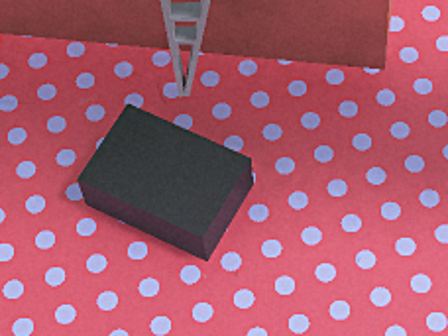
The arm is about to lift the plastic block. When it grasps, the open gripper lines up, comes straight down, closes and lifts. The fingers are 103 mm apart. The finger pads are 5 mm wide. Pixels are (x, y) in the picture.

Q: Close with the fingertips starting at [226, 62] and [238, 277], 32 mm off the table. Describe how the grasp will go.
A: The fingers miss it, and close on air.
